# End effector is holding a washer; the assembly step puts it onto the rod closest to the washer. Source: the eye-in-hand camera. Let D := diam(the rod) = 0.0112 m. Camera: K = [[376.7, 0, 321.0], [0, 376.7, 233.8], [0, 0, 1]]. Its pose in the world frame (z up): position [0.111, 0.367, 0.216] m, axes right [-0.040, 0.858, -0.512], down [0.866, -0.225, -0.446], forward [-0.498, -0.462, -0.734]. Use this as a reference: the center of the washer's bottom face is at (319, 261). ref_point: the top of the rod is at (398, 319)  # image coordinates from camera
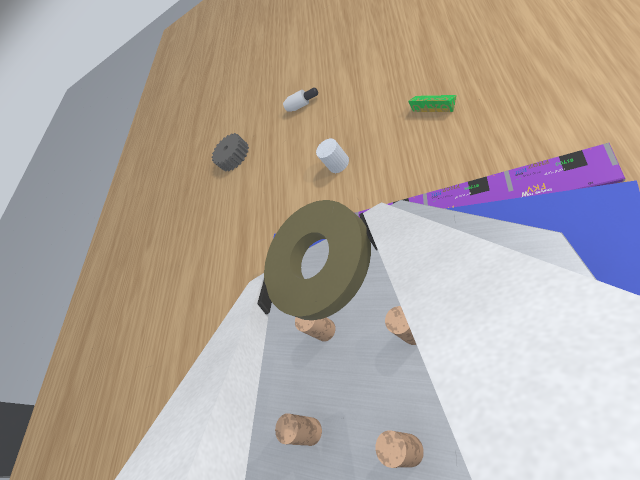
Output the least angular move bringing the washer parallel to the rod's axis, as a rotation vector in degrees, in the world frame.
[-5, -3, 0]
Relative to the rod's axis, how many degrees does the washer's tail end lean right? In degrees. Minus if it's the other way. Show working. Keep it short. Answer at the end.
Leading end at (319, 261)
10 mm back along its center line: (296, 248)
If it were straight, that would be at (299, 245)
The difference has a component of 3.3 px left
At about 3.42 px/mm, that's 3.3 / 3.42 = 1.0 mm
Its tail end leans asin(1.0 / 10) = 6° that way, so its leading end points right
Answer: -6
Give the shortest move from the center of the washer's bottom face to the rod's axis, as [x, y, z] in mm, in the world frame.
[-1.2, -0.7, 0.0]
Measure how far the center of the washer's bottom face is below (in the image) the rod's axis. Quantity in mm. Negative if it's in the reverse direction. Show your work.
Leading end at (319, 261), rod at (398, 319)
Gap along the axis ≈ 61.2 mm
Pushed straight on, it lands at (400, 322)
Its miss has a component of 3.0 px down in the image
Scale that way ≈ 2.49 px/mm
Offset = 3.0 / 2.49 = 1.2 mm
Answer: 1.2
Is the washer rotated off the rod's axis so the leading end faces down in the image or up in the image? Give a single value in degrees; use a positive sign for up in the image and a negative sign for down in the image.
3
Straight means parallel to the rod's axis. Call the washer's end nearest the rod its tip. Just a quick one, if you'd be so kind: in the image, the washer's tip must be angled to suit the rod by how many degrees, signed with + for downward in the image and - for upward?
+3°
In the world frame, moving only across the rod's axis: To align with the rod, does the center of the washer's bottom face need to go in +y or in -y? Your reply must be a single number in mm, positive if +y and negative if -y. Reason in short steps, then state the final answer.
Move right ≈ -0.7 mm, along [-0.05, 1.00, 0.00]
Move down in the image ≈ -1.2 mm, along [1.00, 0.05, 0.00]
y: -0.7 × 1.0 + -1.2 × 0.05 = -0.8 mm
Answer: -0.8
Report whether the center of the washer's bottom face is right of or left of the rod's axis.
Right
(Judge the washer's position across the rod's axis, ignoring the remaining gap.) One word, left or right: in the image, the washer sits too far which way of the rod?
right
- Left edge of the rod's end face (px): (385, 322)
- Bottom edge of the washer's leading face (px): (321, 319)
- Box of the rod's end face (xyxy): [385, 306, 411, 333]
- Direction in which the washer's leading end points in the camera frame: [0.59, 0.38, 0.71]
